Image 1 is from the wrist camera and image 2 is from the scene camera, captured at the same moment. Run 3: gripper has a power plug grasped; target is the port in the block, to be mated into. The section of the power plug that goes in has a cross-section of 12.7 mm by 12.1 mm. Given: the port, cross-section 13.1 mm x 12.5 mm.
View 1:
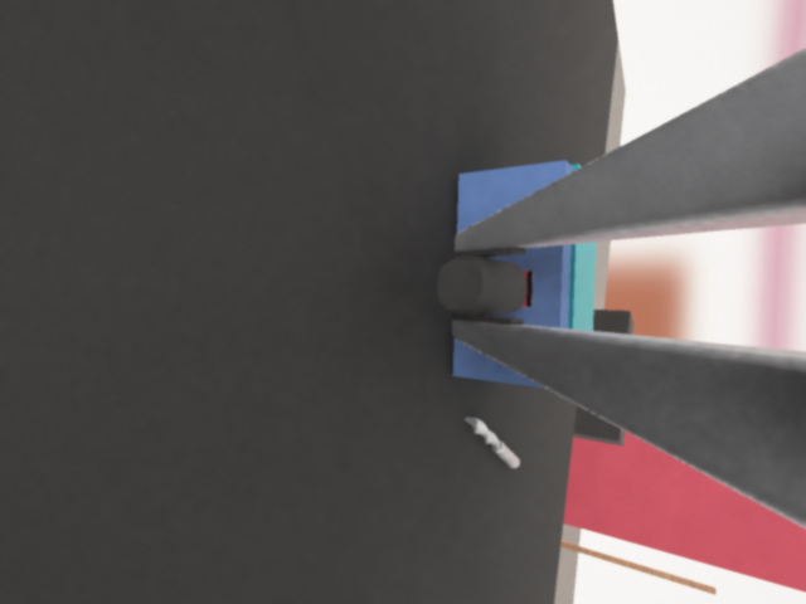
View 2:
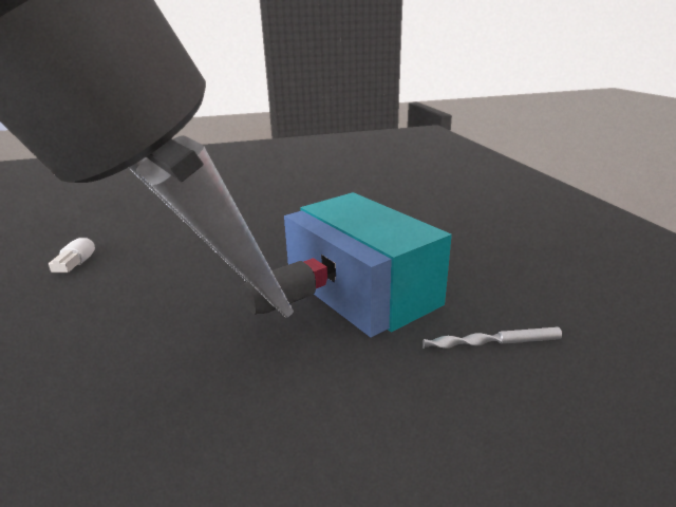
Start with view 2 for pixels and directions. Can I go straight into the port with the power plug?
Yes. It's lined up and straight, so slide it straight in.
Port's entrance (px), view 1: (515, 288)
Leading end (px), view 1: (510, 288)
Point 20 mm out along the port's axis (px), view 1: (495, 287)
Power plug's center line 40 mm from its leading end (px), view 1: (464, 285)
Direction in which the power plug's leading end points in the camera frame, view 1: [0.54, 0.00, 0.84]
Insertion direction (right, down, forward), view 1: [0.54, 0.00, 0.84]
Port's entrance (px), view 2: (328, 269)
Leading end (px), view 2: (320, 272)
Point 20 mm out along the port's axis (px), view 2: (297, 280)
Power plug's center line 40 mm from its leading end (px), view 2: (254, 297)
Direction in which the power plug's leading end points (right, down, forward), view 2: [0.80, -0.29, 0.52]
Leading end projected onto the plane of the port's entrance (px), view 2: (328, 269)
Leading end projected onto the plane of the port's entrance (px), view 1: (515, 288)
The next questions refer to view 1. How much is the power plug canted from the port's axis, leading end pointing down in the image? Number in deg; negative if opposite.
0
